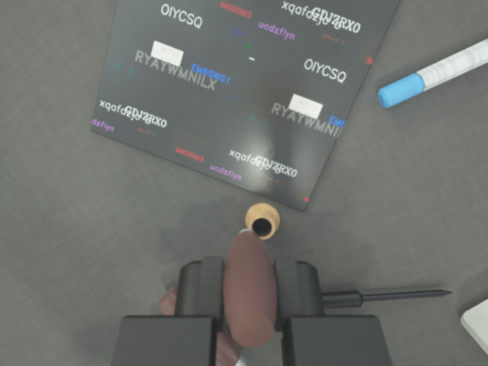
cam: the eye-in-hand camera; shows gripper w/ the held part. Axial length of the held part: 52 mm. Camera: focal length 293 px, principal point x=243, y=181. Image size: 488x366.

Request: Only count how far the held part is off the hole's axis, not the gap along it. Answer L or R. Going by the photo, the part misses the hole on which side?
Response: L
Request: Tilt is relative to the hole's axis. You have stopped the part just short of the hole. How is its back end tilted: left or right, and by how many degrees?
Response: Right, 6°
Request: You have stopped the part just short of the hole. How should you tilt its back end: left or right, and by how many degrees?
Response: Left, 6°
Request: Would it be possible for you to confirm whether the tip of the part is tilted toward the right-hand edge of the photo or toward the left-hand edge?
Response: It is tilted toward the left-hand edge.
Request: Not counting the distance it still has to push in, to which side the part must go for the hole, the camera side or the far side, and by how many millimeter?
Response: To the camera side, 4.1 mm.
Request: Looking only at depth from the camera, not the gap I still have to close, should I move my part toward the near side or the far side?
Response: Toward the near side.
